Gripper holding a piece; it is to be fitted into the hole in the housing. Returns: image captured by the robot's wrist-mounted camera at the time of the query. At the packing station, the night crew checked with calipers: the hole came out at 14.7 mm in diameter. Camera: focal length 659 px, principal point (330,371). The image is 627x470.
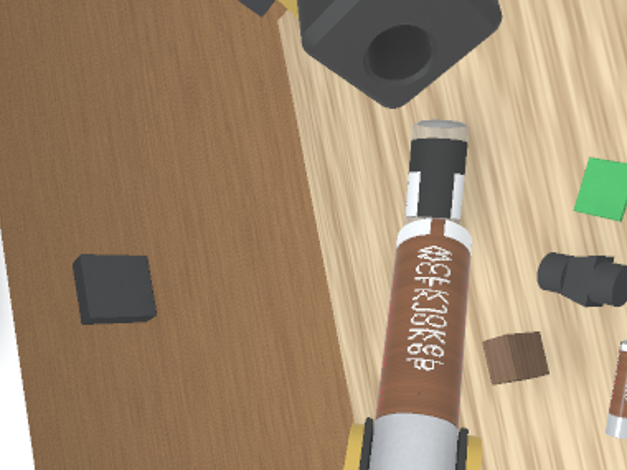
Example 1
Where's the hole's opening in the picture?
(400,56)
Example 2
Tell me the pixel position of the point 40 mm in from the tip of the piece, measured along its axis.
(415,435)
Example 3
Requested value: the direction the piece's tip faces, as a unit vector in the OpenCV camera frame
[0.14, -0.92, 0.38]
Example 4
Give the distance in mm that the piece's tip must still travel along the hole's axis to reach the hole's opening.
48.9 mm
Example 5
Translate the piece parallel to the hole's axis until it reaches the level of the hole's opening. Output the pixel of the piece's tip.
(399,57)
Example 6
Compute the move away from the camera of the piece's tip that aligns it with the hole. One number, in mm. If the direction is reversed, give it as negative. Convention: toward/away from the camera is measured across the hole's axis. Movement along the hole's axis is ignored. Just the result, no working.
-0.1
